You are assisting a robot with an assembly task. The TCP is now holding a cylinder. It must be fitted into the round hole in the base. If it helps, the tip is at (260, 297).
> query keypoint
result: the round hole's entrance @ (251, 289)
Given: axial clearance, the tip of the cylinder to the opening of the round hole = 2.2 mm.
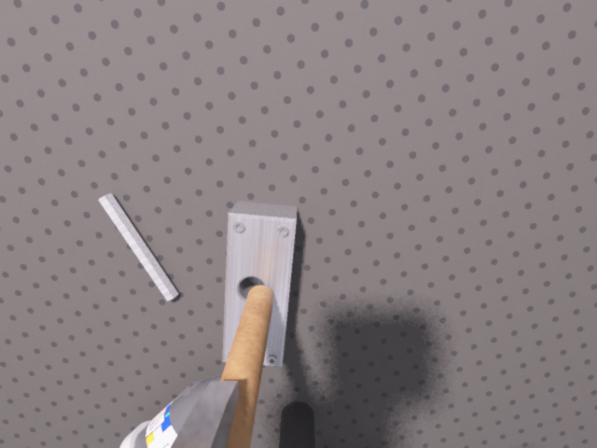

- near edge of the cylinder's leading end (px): (264, 285)
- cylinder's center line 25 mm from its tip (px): (254, 325)
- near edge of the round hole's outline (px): (254, 278)
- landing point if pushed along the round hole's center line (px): (261, 295)
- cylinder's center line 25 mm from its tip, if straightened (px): (254, 325)
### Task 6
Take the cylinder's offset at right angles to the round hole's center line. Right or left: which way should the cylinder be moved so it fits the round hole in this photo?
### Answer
left
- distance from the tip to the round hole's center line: 0.54 cm
